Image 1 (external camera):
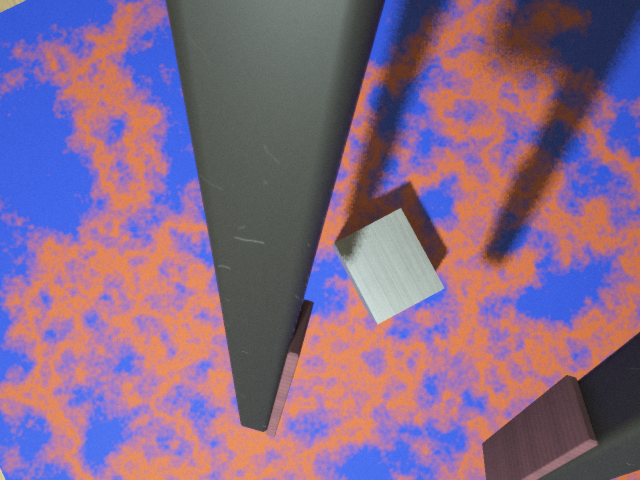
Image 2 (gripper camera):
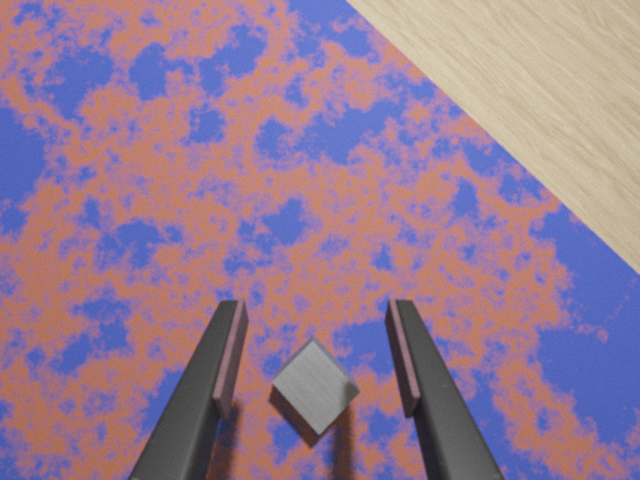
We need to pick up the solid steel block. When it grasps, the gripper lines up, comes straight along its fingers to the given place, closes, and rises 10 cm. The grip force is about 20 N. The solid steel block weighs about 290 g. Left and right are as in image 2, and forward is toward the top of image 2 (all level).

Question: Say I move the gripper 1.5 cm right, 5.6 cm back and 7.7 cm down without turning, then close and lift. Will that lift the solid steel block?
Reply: No.
